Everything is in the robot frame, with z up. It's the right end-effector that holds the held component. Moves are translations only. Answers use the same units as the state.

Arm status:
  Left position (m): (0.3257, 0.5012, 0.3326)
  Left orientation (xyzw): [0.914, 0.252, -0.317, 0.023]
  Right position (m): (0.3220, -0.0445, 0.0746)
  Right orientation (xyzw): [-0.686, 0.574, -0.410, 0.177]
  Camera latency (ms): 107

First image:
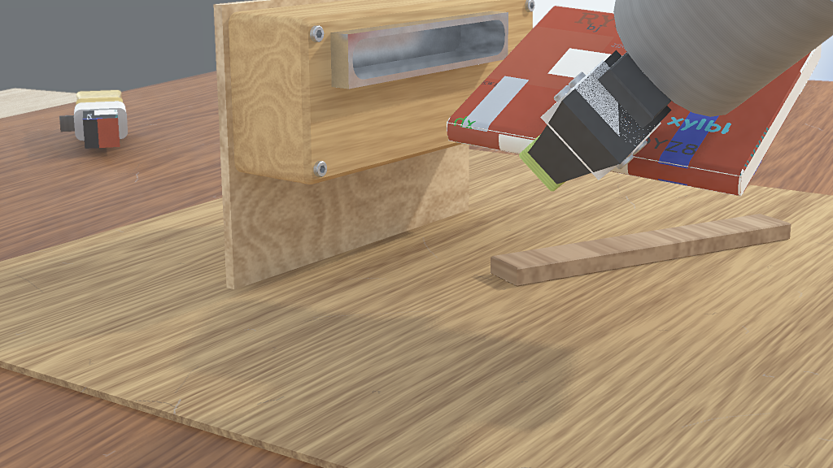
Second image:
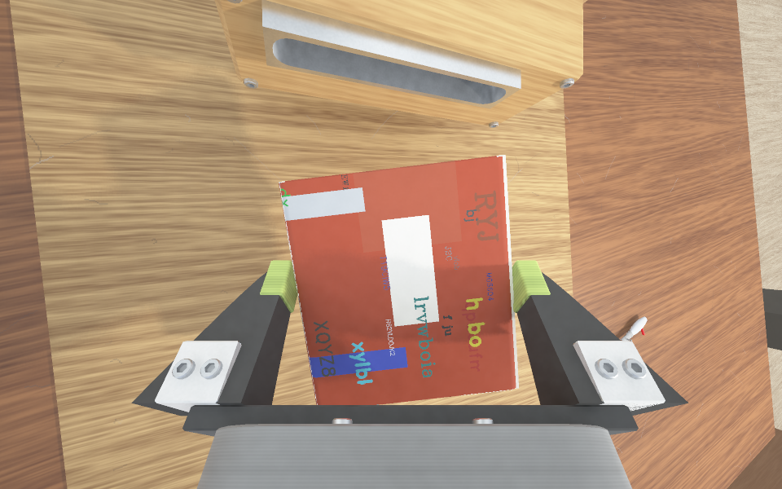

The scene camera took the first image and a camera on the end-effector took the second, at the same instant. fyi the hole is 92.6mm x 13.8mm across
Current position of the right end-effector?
(0.3220, -0.0445, 0.0746)
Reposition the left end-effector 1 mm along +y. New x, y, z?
(0.3257, 0.5022, 0.3326)
